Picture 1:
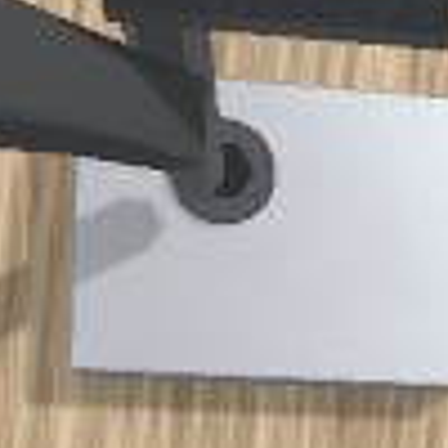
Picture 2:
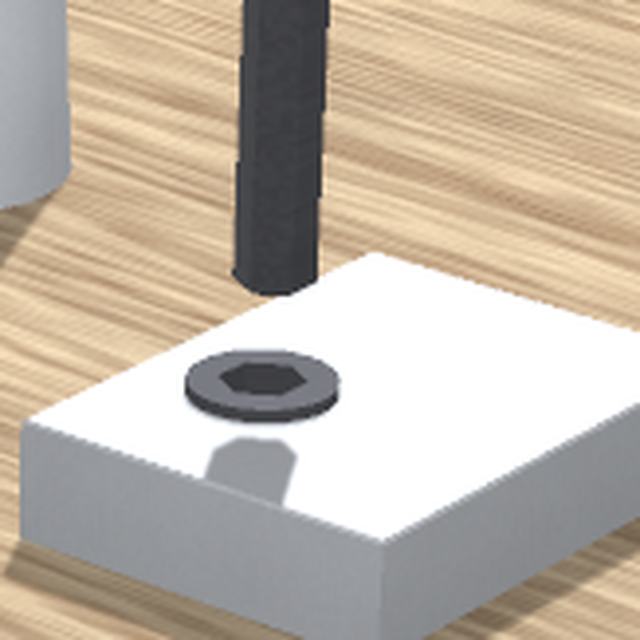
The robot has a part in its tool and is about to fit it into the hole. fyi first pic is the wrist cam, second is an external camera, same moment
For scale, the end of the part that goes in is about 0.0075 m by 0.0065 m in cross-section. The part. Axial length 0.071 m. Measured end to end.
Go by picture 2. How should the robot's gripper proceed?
Shift the part 0.7 mm left and 4.3 mm to the far side. Then push it straight in.
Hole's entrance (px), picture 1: (222,169)
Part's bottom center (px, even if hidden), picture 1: (194,173)
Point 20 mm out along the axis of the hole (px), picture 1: (218,131)
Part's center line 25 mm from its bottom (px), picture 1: (184,120)
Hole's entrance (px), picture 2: (262,379)
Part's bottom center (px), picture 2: (274,284)
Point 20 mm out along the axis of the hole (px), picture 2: (271,161)
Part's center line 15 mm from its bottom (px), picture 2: (281,116)
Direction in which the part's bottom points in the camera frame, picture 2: [0.00, 0.82, 0.57]
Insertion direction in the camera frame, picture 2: [0.00, 0.82, 0.57]
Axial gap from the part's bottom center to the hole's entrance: 10.6 mm
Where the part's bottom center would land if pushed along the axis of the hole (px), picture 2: (269,398)
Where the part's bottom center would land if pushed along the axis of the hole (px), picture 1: (198,191)
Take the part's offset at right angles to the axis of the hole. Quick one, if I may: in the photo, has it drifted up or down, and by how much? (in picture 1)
Down, 3.0 mm
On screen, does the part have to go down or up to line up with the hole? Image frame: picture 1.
Up
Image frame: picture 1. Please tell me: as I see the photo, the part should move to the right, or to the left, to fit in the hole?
To the right
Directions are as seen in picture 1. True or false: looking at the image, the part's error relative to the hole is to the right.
False
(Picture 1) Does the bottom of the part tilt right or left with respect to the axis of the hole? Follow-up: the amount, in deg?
0 degrees
